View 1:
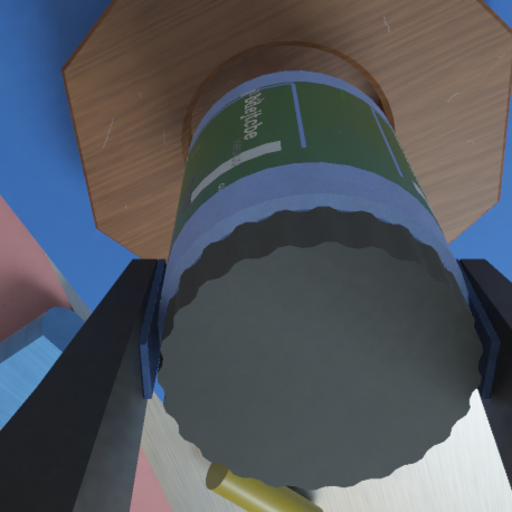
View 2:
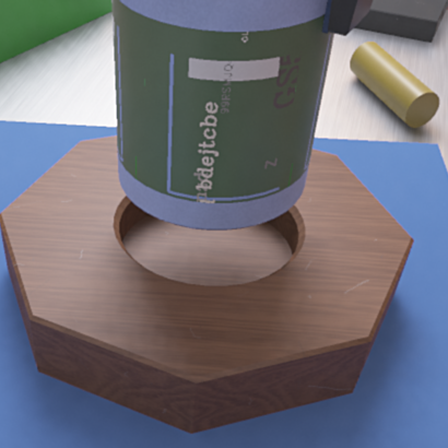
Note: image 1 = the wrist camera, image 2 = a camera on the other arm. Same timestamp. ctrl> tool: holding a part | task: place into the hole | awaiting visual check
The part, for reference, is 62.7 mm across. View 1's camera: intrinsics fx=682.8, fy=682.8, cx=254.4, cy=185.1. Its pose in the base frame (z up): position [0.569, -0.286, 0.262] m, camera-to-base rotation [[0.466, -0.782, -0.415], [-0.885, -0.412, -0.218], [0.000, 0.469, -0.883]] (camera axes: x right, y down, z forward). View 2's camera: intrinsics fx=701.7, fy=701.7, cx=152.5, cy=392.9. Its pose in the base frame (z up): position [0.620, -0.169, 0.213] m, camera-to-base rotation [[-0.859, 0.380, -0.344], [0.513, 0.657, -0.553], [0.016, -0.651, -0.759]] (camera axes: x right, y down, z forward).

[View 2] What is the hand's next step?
It's lined up and straight, so guide it straight in.
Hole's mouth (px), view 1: (288, 145)
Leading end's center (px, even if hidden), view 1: (292, 170)
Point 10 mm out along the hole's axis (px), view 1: (289, 159)
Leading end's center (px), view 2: (211, 177)
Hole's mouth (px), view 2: (209, 222)
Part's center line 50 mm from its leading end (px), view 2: (223, 22)
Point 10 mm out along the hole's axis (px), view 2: (211, 198)
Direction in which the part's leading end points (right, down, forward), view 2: [0.00, 0.65, 0.76]
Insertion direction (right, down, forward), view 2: [-0.02, 0.65, 0.76]
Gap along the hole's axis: 18.3 mm
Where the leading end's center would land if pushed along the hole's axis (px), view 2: (207, 222)
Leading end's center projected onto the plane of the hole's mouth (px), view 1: (290, 144)

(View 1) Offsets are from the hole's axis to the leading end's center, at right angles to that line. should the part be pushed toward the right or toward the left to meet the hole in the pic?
toward the left

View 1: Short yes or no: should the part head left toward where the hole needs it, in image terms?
Yes
